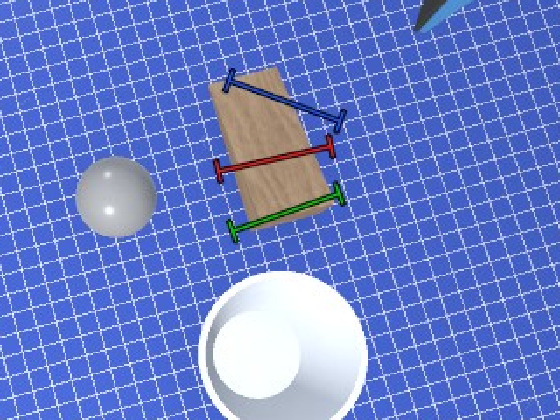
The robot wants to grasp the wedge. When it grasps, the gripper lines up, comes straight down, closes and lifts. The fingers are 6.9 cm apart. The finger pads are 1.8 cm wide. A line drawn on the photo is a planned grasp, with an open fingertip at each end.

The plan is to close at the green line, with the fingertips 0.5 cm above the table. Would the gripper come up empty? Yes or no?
No
